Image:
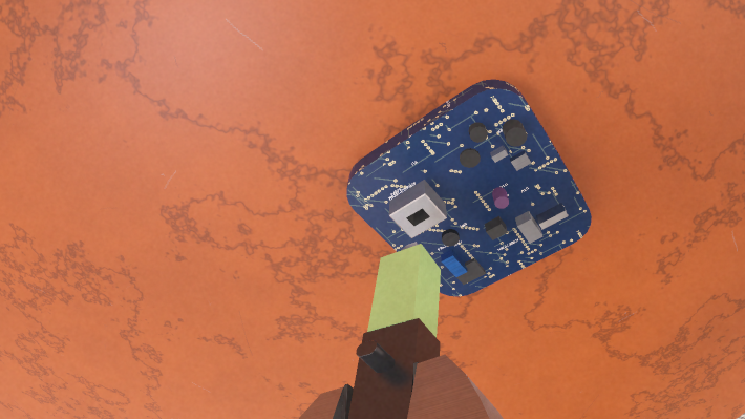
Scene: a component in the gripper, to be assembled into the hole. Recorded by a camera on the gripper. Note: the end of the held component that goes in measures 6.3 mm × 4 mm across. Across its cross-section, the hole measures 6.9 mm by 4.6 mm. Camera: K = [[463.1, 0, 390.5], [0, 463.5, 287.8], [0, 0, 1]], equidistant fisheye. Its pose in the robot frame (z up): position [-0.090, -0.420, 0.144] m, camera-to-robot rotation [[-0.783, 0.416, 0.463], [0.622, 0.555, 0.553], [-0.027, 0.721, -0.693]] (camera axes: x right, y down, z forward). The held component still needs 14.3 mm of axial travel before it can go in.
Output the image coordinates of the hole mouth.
(418, 217)
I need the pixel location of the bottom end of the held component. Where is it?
(412, 245)
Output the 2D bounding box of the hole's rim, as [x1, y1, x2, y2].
[406, 208, 430, 226]
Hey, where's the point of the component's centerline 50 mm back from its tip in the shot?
(396, 385)
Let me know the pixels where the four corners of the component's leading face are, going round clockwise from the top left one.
(406, 245), (416, 241), (419, 246), (409, 249)
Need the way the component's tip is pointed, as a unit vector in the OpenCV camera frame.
[0.11, -0.76, 0.64]
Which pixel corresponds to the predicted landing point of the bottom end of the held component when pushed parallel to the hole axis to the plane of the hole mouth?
(412, 218)
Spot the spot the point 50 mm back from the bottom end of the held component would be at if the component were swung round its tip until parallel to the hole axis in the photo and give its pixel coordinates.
(413, 379)
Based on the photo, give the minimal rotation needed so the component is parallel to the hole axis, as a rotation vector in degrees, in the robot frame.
[0, -6, 0]
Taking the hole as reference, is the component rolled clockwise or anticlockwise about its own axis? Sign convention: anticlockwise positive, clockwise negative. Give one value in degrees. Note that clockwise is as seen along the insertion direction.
-7
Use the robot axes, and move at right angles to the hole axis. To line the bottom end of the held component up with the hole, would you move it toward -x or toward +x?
-x
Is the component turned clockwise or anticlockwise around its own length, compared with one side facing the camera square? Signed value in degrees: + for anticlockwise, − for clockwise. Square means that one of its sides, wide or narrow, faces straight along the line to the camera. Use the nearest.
35
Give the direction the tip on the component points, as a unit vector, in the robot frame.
[-0.11, 0.00, -0.99]
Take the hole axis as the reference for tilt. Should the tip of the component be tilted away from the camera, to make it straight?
Yes
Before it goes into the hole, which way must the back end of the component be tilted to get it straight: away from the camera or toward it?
The back end must be tilted 3° toward the camera.
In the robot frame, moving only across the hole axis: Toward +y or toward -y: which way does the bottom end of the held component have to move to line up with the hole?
+y
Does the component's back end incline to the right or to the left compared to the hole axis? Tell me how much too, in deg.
left, 5 deg
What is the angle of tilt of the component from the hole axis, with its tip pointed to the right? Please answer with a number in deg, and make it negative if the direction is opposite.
5
